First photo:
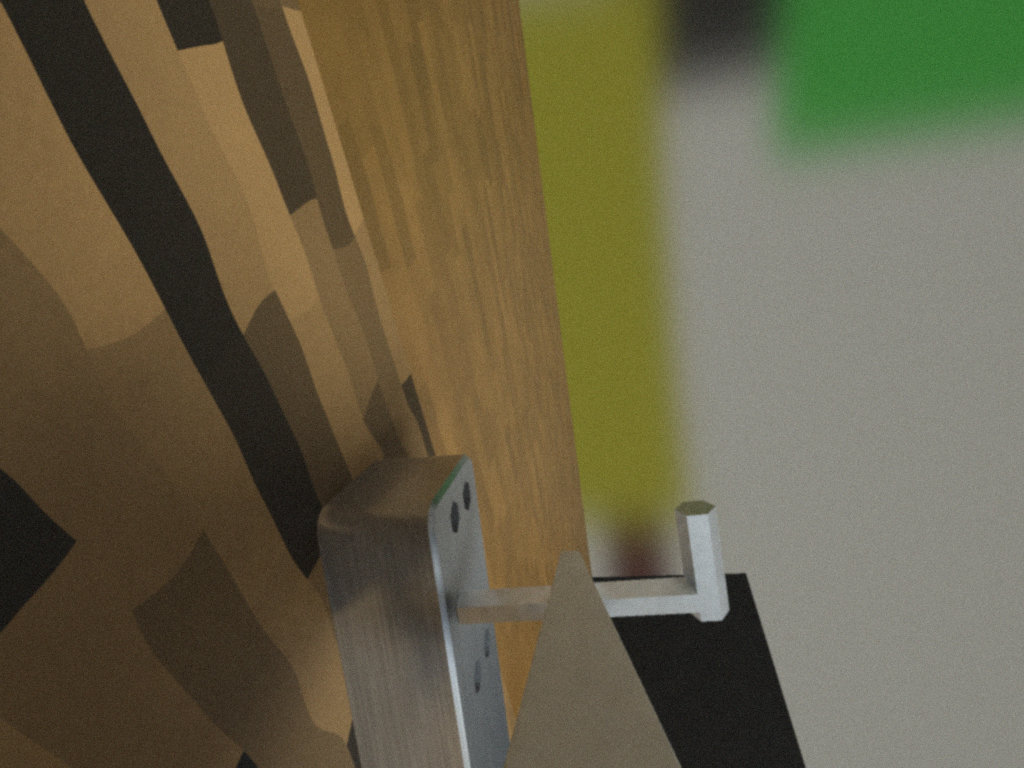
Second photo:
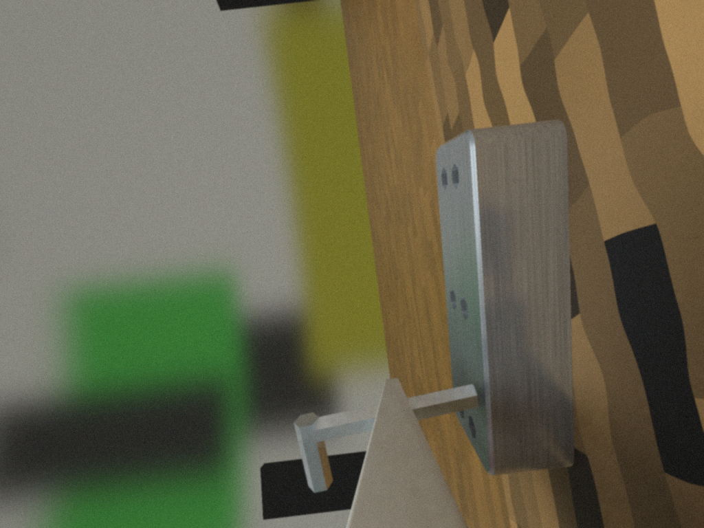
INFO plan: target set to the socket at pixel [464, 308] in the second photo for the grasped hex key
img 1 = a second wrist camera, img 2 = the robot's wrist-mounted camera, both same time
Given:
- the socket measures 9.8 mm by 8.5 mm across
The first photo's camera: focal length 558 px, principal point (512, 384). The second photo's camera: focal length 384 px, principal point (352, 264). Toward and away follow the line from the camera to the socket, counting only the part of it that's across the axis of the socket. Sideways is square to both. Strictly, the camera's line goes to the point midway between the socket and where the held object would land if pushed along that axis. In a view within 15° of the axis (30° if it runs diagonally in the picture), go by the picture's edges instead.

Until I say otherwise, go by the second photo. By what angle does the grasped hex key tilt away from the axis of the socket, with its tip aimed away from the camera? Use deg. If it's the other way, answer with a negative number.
1
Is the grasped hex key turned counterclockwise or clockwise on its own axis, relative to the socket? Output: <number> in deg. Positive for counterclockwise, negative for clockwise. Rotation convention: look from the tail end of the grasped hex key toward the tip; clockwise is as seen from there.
-1
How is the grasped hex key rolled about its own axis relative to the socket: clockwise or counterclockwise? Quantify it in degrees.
clockwise, 1°
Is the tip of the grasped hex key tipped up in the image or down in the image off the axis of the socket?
up
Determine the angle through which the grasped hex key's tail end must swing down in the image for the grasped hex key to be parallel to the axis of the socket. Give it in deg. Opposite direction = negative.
-5
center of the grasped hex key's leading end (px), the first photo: (460, 607)
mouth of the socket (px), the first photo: (477, 676)
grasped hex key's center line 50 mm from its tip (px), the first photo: (648, 596)
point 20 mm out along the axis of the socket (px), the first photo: (543, 676)
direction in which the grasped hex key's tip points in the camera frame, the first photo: [-0.96, 0.14, 0.22]
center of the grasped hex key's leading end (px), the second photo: (475, 395)
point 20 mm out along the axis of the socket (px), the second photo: (414, 314)
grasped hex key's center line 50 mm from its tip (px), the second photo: (345, 423)
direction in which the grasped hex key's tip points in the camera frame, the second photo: [0.98, -0.19, 0.05]
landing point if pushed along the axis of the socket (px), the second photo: (479, 394)
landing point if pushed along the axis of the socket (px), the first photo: (454, 607)
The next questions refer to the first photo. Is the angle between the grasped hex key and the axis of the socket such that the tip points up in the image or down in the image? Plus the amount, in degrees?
down, 2°
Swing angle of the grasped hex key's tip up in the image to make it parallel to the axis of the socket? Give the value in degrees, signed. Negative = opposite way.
2
